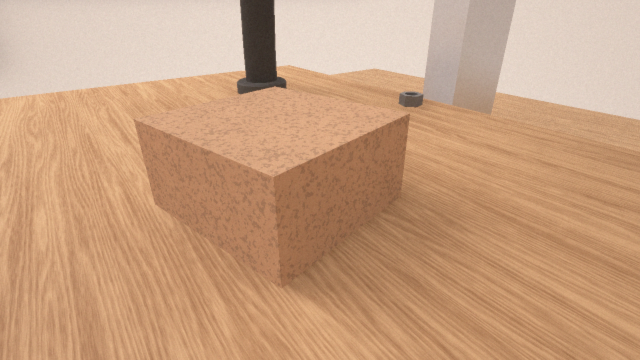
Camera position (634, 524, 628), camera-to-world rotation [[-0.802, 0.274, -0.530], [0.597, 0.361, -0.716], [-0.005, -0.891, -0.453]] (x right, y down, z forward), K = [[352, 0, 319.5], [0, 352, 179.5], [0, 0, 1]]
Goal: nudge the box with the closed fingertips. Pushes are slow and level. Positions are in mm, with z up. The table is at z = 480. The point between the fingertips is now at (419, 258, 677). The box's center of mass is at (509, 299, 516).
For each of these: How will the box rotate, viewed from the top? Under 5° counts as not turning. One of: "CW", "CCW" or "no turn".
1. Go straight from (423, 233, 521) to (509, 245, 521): CCW
